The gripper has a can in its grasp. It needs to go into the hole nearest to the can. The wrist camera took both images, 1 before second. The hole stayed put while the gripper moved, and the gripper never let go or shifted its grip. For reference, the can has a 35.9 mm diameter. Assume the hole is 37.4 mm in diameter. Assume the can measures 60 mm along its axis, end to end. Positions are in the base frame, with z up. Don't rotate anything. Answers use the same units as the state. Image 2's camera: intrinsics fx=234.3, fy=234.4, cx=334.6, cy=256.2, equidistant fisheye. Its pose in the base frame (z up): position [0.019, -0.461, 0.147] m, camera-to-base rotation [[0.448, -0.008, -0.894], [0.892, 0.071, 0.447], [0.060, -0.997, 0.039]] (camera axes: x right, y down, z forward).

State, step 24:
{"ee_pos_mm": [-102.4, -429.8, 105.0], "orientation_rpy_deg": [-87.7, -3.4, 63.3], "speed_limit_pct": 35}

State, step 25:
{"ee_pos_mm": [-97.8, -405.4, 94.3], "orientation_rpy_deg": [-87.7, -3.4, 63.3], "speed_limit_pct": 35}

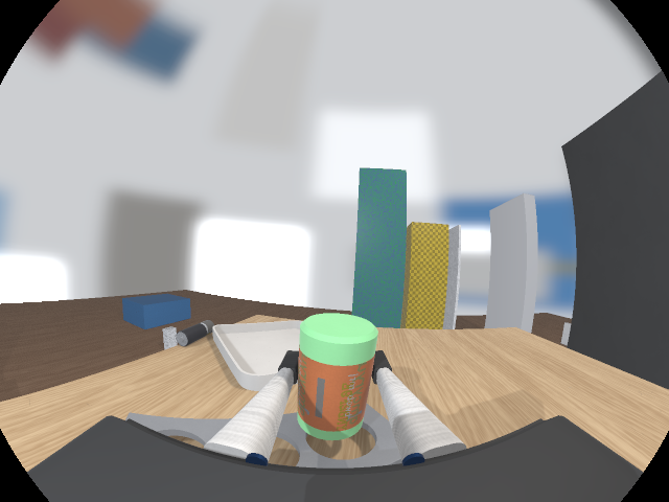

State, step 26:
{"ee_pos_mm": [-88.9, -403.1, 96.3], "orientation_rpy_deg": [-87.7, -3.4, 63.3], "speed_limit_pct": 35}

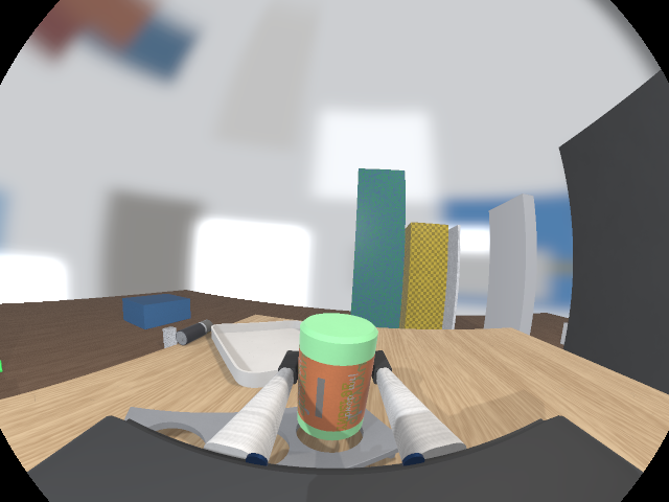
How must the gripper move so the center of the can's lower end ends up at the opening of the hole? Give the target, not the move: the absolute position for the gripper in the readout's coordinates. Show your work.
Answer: Now at [-88.9, -403.1, 96.3]
Move by [2.7, -1.0, -5.7]
x: -88.9 + 2.7 = -86.2
y: -403.1 - 1.0 = -404.1
z: 96.3 - 5.7 = 90.6
=> [-86.2, -404.1, 90.6]

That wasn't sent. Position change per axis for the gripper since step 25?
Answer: [8.9, 2.3, 2.0]
